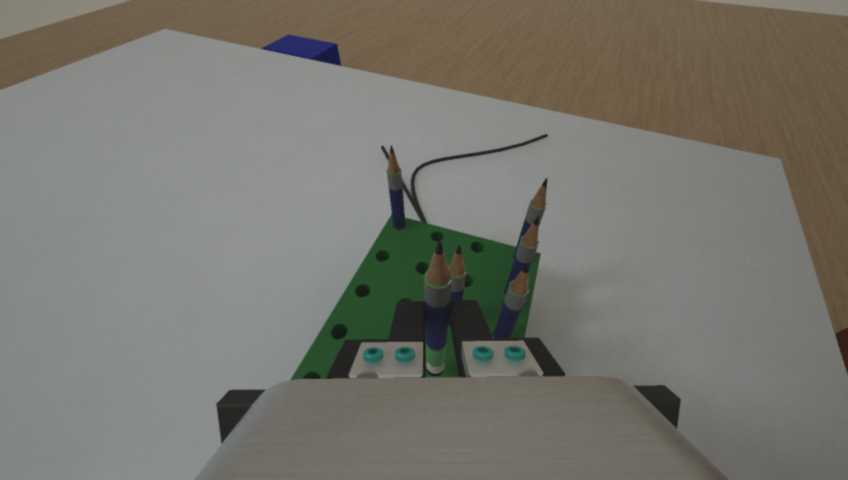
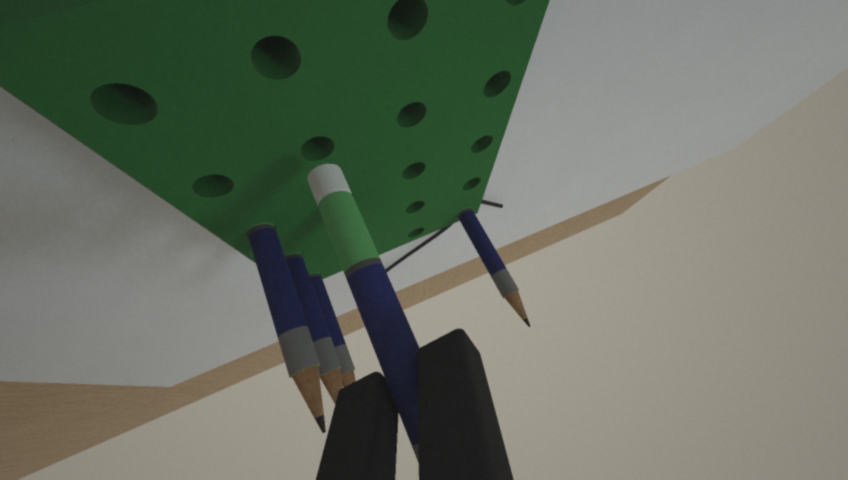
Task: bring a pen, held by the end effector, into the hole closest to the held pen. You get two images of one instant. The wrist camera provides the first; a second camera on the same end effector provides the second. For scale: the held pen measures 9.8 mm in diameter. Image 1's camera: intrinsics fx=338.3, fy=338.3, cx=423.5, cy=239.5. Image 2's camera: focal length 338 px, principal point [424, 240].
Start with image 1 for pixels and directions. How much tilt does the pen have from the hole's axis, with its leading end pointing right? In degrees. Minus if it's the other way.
0
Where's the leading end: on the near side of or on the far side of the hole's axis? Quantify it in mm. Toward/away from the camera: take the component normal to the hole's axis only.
Near side, 3.0 mm
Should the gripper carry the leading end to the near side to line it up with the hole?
No
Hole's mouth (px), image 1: [435, 367]
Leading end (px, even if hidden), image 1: [435, 365]
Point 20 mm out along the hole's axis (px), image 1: [435, 353]
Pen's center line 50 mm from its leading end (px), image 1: [436, 322]
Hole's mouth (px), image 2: [317, 149]
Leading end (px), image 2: [323, 172]
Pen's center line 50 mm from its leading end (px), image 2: [392, 337]
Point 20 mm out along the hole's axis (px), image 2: [339, 201]
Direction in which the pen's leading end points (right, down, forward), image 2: [-0.42, -0.84, 0.34]
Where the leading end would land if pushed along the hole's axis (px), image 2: [311, 144]
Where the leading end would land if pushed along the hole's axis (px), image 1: [435, 372]
